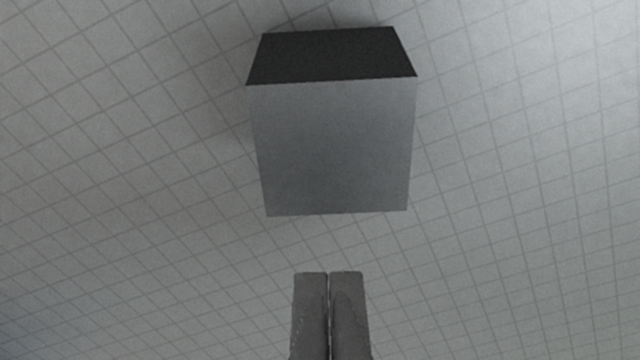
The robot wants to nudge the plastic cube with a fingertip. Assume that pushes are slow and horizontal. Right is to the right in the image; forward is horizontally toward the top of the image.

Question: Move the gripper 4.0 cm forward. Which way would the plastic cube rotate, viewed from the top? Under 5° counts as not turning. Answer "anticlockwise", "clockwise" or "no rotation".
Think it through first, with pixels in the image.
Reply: The push goes from (328, 287) to (332, 172).
In the image, it goes mostly up.
The center of mass is at (331, 118). Projected to the push's height, it's at (333, 139).
The push's line passes through the center of mass.
Pushing up, through the center of mass, slides it with almost no turn.
Answer: no rotation

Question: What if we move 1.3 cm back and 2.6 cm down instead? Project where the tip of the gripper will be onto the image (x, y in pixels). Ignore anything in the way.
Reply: (326, 255)

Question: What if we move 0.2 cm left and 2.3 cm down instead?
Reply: (321, 233)

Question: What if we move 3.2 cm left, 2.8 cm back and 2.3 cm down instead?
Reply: (239, 289)
